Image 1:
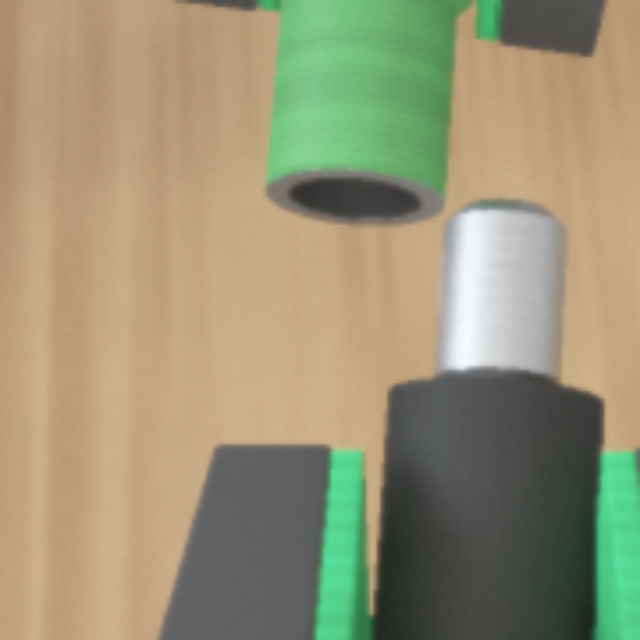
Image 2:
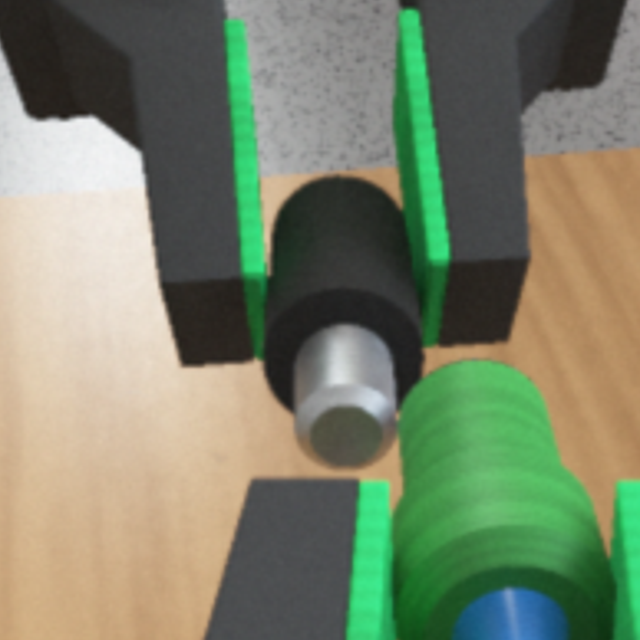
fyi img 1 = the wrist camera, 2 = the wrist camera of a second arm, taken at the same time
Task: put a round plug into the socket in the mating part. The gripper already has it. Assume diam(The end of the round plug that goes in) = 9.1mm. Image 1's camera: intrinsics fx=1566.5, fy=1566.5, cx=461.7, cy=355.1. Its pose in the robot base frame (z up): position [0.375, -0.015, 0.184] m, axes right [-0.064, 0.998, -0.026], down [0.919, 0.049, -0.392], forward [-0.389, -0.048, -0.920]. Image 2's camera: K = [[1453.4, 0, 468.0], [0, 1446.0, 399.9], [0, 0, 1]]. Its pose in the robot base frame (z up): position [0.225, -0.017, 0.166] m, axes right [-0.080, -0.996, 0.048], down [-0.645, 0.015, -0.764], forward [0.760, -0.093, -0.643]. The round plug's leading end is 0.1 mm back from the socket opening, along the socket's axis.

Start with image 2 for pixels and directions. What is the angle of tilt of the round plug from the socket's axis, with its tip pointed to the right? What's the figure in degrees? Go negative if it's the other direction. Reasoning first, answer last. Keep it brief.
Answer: Tip at (346, 436)
50 mm back along its center line: (339, 217)
If it were straight, that would be at (339, 217)
The difference has a component of 0.0 px to the right
At about 8.57 px/mm, that's 0.0 / 8.57 = 0.0 mm
Its rear end leans asin(0.0 / 50) = 0° that way
Final answer: 0
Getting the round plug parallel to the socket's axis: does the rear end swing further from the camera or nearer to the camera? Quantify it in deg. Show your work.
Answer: Tip at (346, 436)
50 mm back along its center line: (339, 217)
If it were straight, that would be at (339, 217)
The difference has a component of 0.0 px nearer to the camera
At about 7.94 px/mm, that's 0.0 / 7.94 = 0.0 mm
Its rear end leans asin(0.0 / 50) = 0° that way
Final answer: 0 degrees
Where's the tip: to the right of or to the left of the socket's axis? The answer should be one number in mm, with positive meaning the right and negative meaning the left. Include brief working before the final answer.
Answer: Tip at (346, 436), socket at (473, 424)
Gap along the axis ≈ 0.1 mm
Pushed straight in, it lands at (346, 437)
Its miss has a component of 127.4 px to the left
Scale that way ≈ 11.46 px/mm
Offset = 127.4 / 11.46 = 11.1 mm
Final answer: -11.1
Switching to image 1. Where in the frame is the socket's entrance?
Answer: (355, 198)
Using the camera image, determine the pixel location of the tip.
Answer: (506, 211)
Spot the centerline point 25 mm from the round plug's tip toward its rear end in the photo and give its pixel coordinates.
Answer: (488, 553)
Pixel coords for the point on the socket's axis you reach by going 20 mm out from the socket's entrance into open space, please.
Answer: (334, 469)
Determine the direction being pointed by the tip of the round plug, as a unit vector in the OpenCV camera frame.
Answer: [0.06, -0.98, 0.21]
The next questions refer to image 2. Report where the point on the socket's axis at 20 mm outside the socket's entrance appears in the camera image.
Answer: (454, 322)
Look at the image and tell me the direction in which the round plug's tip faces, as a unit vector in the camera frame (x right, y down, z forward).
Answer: [0.09, 0.49, -0.87]
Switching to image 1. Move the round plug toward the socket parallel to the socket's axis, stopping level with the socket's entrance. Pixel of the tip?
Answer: (506, 209)
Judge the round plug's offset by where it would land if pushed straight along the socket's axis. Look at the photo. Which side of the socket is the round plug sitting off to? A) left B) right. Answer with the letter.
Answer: B
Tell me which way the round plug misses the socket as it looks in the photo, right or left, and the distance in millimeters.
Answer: Right, 11.1 millimeters
